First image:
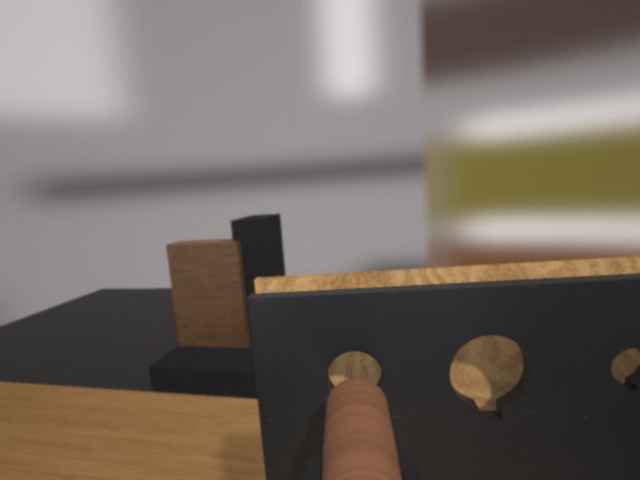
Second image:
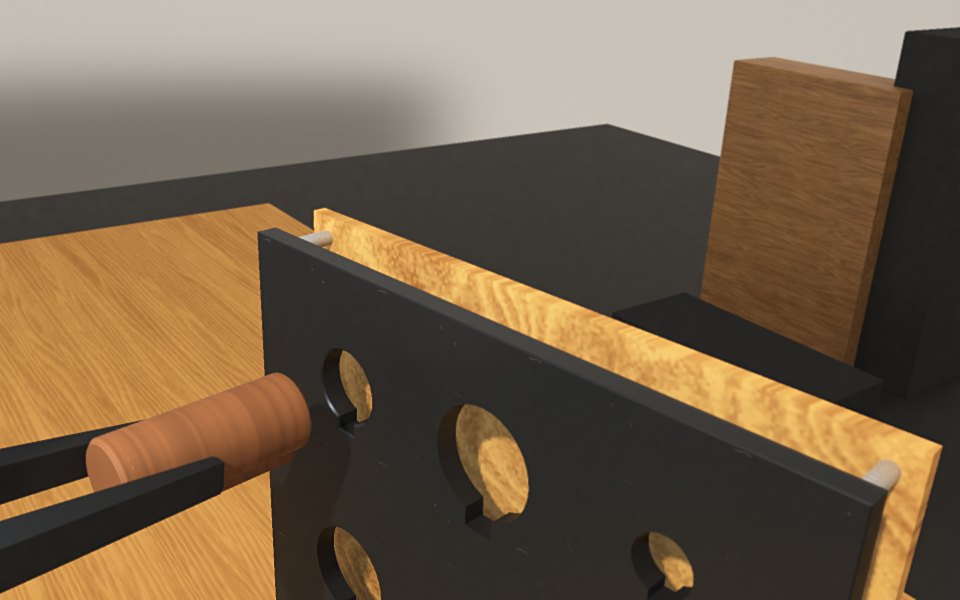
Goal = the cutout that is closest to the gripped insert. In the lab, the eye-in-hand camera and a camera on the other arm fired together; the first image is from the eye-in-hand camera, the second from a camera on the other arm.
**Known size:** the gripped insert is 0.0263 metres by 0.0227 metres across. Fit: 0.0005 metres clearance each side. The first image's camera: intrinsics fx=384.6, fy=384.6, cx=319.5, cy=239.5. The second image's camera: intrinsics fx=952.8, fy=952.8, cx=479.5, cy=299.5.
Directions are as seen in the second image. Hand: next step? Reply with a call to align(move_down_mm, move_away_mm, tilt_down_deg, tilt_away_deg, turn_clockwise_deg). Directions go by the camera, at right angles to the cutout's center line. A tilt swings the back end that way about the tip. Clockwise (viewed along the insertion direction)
align(0.1, 0.1, 0, 0, 0)
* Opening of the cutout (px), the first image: (355, 378)
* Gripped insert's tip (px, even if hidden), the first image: (356, 404)
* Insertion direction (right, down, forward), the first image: [0.06, -0.15, 0.99]
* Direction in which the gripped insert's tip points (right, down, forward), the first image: [0.06, -0.16, 0.99]
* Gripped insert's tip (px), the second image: (290, 409)
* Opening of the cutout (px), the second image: (345, 387)
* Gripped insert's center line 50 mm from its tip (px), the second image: (124, 475)
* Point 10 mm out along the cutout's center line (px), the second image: (318, 398)
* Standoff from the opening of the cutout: 20 mm
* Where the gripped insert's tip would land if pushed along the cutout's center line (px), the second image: (345, 387)
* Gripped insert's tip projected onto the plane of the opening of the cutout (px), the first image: (355, 377)
